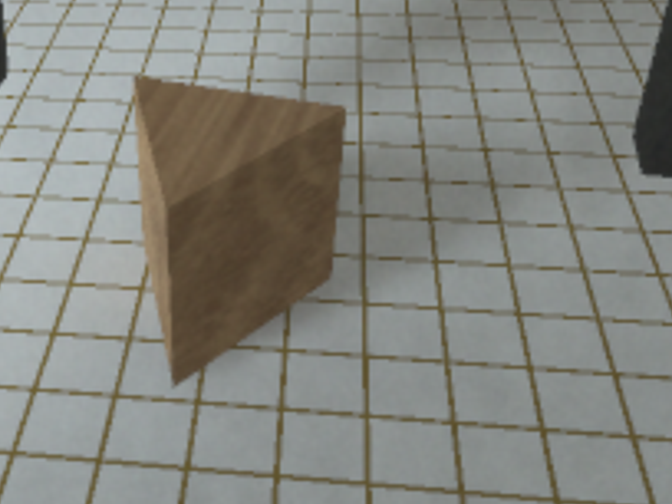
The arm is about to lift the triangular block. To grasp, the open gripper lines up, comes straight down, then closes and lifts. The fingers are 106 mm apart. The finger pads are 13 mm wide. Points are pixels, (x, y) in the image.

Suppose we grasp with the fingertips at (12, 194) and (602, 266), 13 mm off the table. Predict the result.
It's held firmly, and lifts cleanly.
